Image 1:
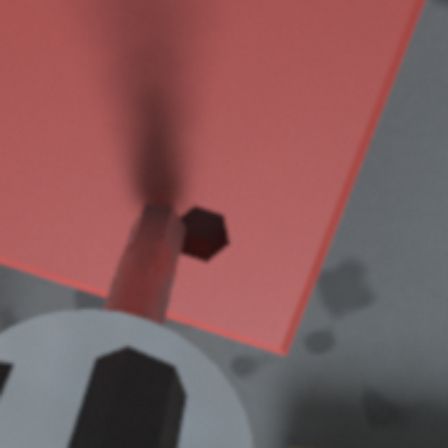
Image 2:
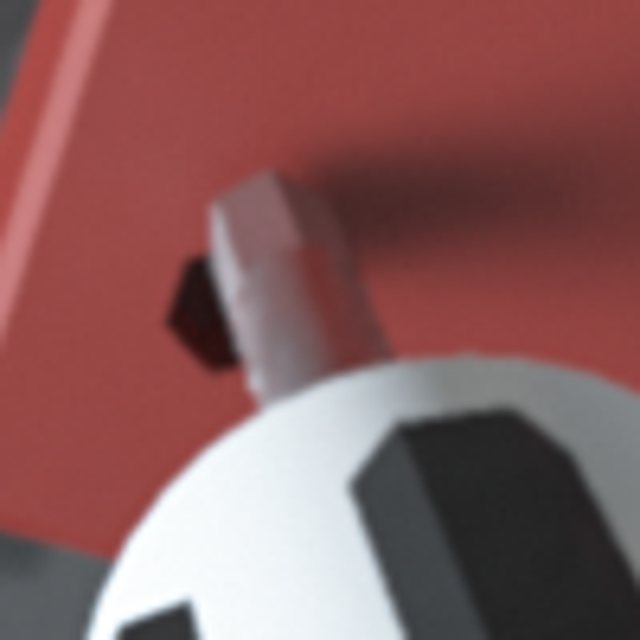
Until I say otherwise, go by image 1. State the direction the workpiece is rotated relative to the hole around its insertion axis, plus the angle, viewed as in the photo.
counterclockwise, 17.1°

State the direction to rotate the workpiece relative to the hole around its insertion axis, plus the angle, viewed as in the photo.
clockwise, 17.1°

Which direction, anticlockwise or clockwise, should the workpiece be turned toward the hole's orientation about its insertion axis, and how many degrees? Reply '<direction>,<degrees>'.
clockwise,17.1

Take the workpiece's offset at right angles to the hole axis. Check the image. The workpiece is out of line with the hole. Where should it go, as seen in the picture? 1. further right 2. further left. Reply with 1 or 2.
1

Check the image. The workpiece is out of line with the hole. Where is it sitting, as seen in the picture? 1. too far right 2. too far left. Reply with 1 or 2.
2
